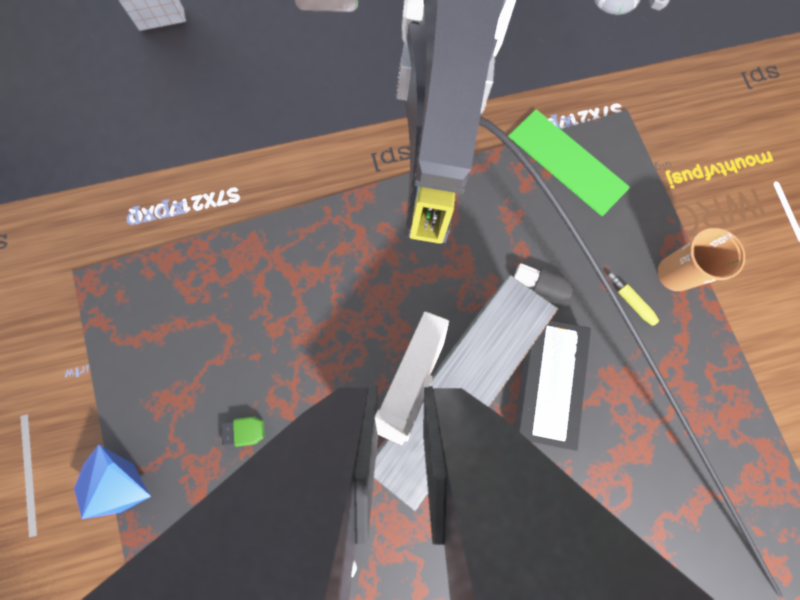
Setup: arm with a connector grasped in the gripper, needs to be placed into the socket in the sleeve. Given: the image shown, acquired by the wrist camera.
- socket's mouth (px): (430, 223)
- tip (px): (434, 327)
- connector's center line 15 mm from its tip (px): (413, 377)
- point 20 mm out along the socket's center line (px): (422, 283)
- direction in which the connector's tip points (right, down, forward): [0.40, -0.81, 0.43]
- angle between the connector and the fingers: 53 degrees
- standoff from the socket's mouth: 0.0320 m
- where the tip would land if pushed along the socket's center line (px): (445, 228)

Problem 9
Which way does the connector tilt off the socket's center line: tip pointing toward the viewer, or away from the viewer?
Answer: away

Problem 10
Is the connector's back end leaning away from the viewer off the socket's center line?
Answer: no

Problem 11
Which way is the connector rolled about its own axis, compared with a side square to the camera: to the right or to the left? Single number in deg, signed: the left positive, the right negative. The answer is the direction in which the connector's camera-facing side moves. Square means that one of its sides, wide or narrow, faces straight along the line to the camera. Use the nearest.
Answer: 6

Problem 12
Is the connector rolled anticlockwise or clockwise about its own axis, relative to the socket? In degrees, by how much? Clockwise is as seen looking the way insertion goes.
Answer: 6 degrees anticlockwise

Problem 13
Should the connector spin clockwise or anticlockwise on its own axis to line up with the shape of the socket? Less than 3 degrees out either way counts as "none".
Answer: clockwise

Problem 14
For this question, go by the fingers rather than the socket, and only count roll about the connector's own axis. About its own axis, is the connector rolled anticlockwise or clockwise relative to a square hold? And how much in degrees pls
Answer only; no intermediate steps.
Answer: 1 degree clockwise

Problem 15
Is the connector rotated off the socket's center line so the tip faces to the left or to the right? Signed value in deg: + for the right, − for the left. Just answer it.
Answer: 16

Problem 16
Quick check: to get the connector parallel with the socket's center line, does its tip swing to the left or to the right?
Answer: left

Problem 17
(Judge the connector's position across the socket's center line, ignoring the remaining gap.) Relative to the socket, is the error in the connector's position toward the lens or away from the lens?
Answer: Away from the lens
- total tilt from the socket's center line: 16 degrees
